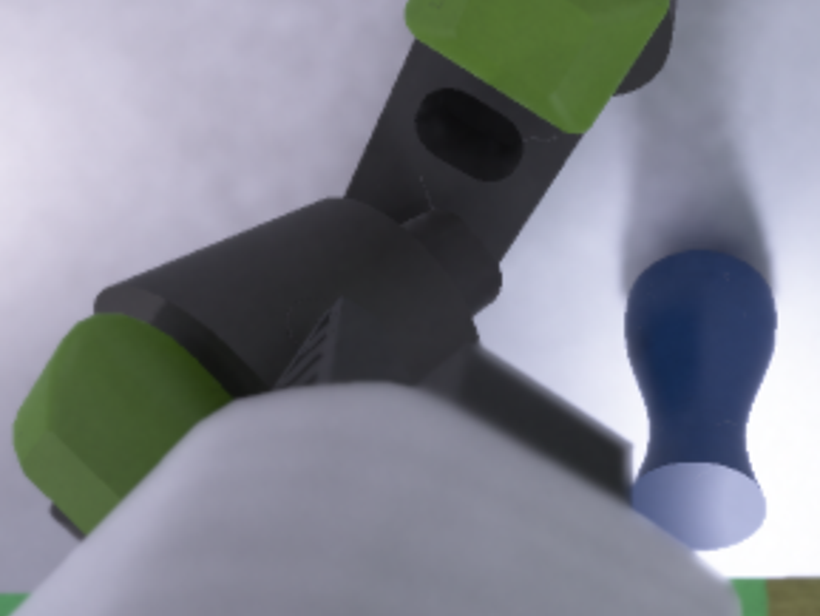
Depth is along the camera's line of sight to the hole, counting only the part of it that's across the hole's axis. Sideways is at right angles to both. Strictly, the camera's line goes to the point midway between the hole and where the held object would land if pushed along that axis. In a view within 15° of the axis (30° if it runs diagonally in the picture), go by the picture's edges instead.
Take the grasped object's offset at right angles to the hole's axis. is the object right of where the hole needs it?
yes
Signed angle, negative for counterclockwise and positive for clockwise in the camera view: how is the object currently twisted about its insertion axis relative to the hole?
13°
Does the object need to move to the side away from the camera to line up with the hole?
No
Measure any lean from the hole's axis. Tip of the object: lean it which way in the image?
Left
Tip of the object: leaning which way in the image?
Right
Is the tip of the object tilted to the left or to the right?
The tip is tilted to the right.
